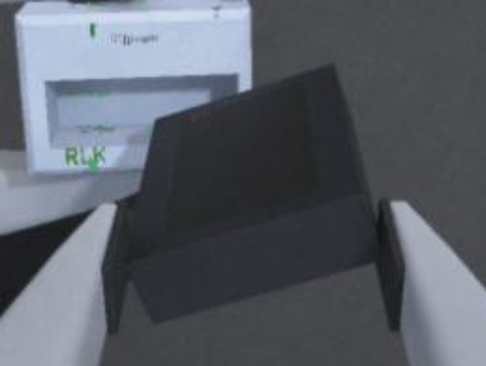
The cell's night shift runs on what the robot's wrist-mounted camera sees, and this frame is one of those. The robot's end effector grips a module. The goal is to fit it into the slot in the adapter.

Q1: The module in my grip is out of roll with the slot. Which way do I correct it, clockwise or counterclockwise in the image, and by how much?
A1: Clockwise, by 19°.
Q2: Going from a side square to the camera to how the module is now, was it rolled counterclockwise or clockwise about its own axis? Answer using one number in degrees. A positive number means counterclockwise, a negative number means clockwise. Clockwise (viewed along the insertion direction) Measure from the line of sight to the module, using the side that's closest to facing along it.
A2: 19
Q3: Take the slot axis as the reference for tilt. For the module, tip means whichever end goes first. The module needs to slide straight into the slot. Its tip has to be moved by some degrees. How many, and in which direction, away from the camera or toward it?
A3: 9 degrees, away from the camera.
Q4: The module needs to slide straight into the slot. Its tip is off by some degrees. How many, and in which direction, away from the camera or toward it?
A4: 9 degrees, toward the camera.
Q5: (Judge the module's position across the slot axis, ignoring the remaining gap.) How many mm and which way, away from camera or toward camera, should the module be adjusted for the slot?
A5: 1.3 mm away from the camera.
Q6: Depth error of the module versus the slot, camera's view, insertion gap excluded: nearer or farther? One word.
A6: nearer
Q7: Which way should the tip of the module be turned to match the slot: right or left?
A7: Left
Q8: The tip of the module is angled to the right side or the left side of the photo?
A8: It is angled to the right side.
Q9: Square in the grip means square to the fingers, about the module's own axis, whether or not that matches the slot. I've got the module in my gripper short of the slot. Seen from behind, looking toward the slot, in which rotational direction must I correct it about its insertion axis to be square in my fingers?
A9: Clockwise
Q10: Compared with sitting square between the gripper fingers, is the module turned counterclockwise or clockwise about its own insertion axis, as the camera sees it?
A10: Counterclockwise
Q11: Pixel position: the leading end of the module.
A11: (253, 117)
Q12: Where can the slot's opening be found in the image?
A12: (144, 111)
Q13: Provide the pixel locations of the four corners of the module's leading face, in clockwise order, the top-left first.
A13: (155, 118), (333, 62), (351, 115), (177, 168)
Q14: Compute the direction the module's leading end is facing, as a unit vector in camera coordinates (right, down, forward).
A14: [-0.02, -0.39, 0.92]
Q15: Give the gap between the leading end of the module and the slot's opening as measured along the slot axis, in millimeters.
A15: 12.0
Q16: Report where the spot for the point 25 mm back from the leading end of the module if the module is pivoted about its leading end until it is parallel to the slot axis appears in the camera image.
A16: (262, 153)
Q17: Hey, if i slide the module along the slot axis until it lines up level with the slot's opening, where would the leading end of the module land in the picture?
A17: (250, 102)
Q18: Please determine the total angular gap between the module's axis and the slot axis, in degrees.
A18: 10
